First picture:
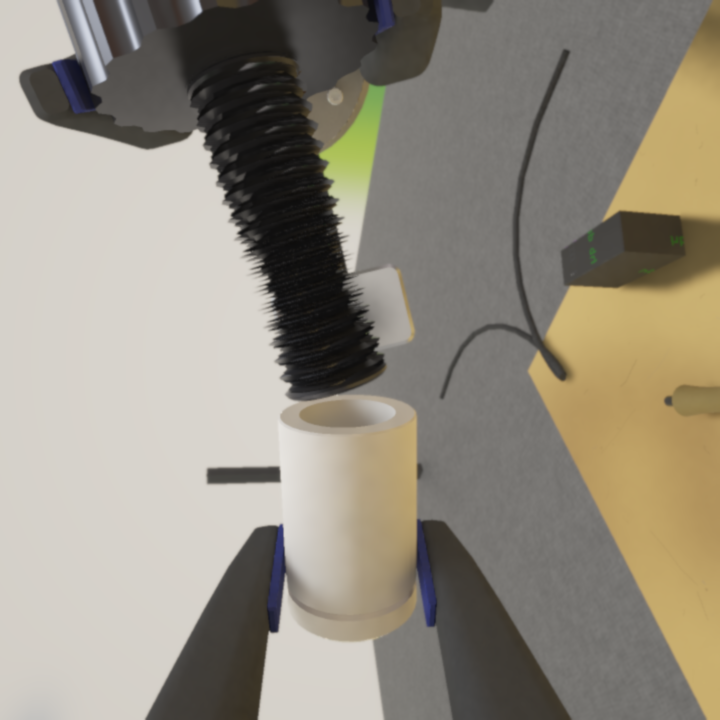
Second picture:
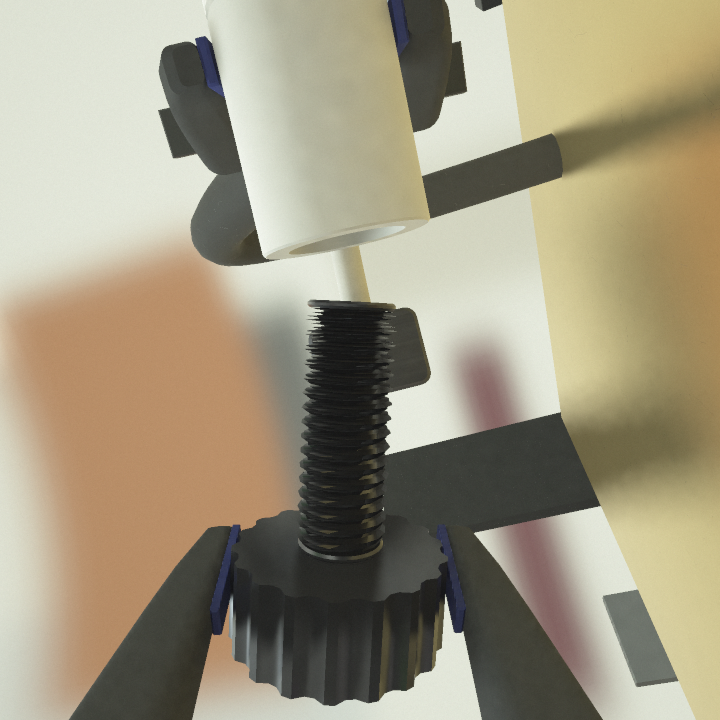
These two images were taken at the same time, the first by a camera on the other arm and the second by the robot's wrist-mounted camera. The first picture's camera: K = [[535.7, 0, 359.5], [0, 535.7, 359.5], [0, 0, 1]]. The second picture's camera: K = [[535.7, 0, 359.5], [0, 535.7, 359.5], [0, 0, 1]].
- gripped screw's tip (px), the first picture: (337, 383)
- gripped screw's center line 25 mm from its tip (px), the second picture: (346, 415)
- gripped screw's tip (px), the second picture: (351, 301)
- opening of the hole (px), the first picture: (347, 412)
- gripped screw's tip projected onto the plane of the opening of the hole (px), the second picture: (340, 250)

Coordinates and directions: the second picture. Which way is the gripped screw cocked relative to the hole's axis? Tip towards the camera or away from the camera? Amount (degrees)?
1° away
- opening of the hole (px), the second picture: (347, 240)
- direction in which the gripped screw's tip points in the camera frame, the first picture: [0.28, 0.94, 0.17]
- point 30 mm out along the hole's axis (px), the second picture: (382, 400)

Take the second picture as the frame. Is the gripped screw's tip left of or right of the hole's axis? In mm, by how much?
2 mm left

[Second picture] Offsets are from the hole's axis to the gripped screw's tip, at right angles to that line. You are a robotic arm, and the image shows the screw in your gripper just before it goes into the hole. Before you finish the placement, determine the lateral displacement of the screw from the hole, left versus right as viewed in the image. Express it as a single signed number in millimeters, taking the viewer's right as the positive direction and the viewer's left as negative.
-2 mm
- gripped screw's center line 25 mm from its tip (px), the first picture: (296, 250)

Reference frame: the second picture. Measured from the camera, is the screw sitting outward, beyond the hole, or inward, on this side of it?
Outward
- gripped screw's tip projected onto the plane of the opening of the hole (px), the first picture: (339, 440)
